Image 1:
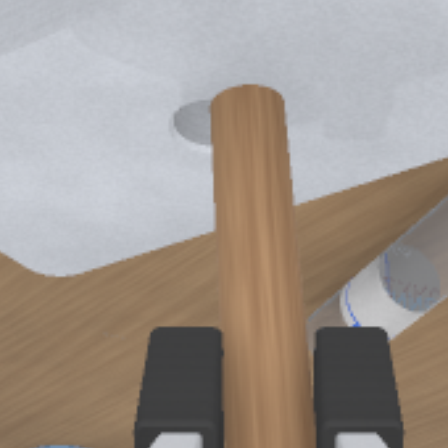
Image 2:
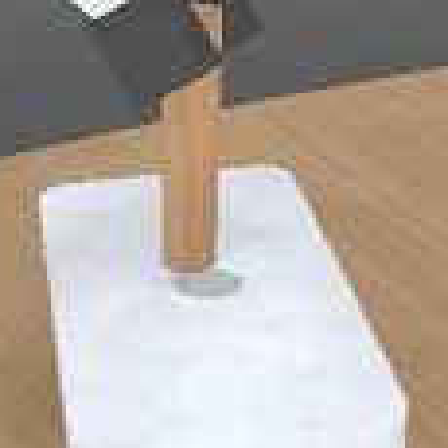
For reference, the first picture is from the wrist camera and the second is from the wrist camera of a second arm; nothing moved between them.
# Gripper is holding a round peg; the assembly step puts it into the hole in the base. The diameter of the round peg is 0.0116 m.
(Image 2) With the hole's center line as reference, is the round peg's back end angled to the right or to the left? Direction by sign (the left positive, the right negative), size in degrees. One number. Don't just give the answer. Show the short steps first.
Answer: Tip at x=188, y=261
30 mm back along its center line: x=190, y=125
If it were straight, that would be at x=182, y=128
The difference has a component of 7.7 px to the right
At about 5.09 px/mm, that's 7.7 / 5.09 = 1.5 mm
Its back end leans asin(1.5 / 30) = 3° that way, so its tip points to the left
Final answer: -3

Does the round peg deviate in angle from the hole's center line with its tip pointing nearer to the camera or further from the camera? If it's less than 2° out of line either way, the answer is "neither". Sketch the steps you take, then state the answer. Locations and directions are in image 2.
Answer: Tip at x=188, y=261
30 mm back along its center line: x=190, y=125
If it were straight, that would be at x=182, y=128
The difference has a component of 3.1 px further from the camera
At about 1.88 px/mm, that's 3.1 / 1.88 = 1.6 mm
Its back end leans asin(1.6 / 30) = 3° that way, so its tip points nearer to the camera
Final answer: nearer

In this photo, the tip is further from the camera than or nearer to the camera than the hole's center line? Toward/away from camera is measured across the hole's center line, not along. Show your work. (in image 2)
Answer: Image 2: tip at x=188, y=261, hole at x=208, y=280
Image 1: tip at x=247, y=106, hole at x=215, y=127
Let g be the gap along the axis, d the offset away from image 2's camera, and s the offset to the right in image 2
s ≈ -4.0 mm
In image 2 it looks 4.0 mm out along the axis: 0.88 g + 0.48 d = 4.0
In image 1 it looks 4.7 mm across the axis (right is positive): 0.89 d + 0.46 s = 4.7
Solving: g = 0.5 mm, d = 7.3 mm
Final answer: further
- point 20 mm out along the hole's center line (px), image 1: x=211, y=240
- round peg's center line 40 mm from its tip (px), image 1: x=265, y=359
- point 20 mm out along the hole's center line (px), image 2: x=205, y=191
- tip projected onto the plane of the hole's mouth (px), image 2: x=188, y=263
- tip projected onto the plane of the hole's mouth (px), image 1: x=247, y=103

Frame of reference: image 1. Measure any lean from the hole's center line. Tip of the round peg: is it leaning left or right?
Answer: Left.
